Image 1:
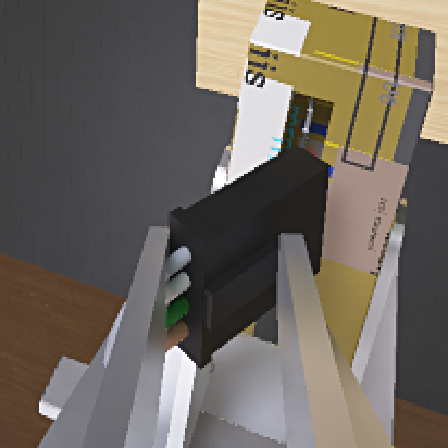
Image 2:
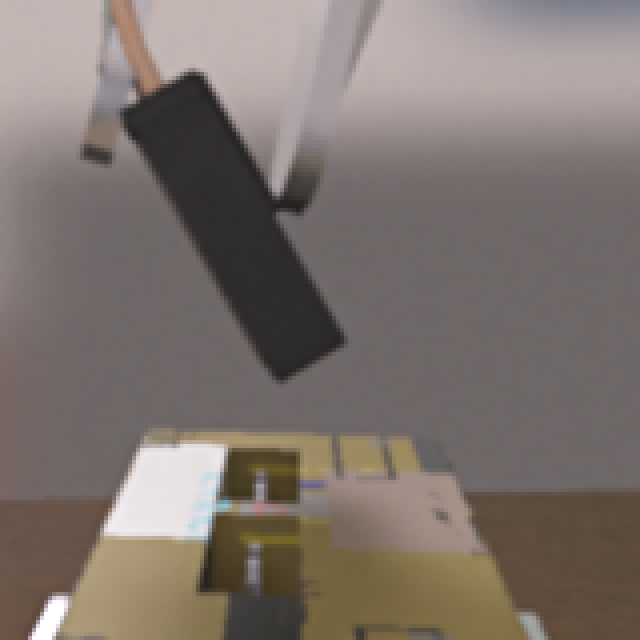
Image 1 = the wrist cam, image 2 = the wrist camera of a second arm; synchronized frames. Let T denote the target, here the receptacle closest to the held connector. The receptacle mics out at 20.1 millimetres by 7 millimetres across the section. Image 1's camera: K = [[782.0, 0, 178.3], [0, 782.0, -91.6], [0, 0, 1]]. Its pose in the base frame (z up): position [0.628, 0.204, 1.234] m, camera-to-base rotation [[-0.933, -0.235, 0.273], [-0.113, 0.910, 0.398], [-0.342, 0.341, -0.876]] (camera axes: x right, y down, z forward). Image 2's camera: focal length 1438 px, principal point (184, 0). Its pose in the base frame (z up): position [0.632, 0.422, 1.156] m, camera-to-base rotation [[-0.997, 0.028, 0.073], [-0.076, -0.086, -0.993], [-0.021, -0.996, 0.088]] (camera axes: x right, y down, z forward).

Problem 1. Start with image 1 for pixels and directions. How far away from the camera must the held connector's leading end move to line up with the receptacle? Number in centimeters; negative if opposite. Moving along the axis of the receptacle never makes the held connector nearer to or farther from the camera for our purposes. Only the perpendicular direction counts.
-0.21

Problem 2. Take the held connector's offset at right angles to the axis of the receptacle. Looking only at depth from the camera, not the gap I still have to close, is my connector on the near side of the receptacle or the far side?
It's on the far side.

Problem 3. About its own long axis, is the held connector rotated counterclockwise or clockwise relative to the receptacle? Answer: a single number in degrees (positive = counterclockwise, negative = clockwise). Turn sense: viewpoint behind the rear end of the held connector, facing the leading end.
7

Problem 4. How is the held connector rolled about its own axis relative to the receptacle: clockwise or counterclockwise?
counterclockwise

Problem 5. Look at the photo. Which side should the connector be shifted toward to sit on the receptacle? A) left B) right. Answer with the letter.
A

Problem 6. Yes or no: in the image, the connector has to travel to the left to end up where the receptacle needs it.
Yes

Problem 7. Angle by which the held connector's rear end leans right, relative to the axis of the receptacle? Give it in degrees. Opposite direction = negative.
-31

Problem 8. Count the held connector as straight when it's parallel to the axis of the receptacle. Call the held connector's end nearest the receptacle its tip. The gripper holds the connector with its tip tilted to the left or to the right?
The tip is tilted to the right.
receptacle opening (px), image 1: (302, 145)
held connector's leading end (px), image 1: (309, 207)
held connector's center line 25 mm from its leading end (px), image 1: (189, 288)
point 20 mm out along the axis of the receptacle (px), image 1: (278, 230)
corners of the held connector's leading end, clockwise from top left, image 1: (296, 143), (331, 164), (321, 270), (288, 246)
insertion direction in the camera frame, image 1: [0.31, -0.35, 0.88]
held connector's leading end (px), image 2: (299, 351)
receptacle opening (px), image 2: (260, 473)
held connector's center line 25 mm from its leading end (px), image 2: (158, 105)
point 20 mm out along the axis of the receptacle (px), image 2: (261, 247)
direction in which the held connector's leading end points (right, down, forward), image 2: [0.50, 0.86, -0.10]
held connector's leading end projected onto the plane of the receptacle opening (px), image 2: (299, 480)
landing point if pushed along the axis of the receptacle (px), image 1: (319, 161)

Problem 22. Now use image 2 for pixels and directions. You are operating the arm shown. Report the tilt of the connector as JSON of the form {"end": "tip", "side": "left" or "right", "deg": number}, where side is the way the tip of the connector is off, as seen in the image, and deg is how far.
{"end": "tip", "side": "right", "deg": 31}

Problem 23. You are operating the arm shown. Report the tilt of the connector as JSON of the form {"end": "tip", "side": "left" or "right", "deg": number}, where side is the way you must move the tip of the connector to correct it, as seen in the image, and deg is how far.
{"end": "tip", "side": "left", "deg": 31}
